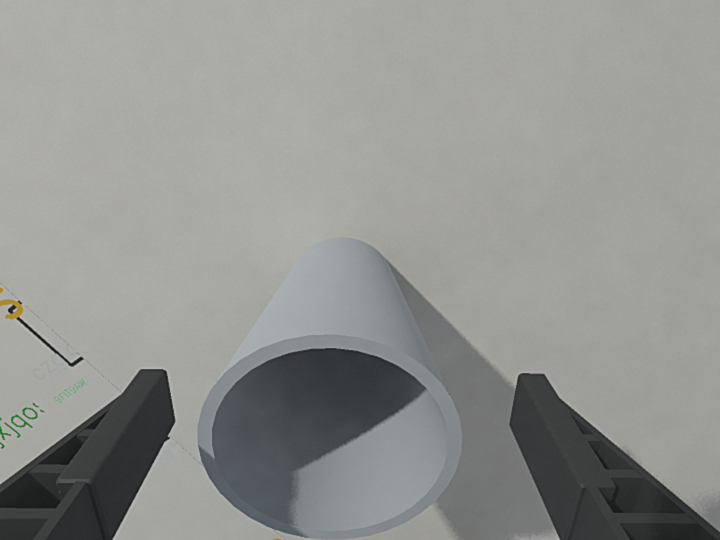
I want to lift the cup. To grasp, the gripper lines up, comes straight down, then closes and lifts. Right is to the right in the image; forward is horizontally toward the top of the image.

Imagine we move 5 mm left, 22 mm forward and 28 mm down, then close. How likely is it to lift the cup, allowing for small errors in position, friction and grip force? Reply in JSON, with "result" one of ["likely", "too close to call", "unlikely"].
{"result": "too close to call"}

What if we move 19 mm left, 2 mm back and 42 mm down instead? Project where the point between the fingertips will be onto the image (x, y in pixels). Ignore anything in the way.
(293, 325)

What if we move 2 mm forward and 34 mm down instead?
(346, 327)
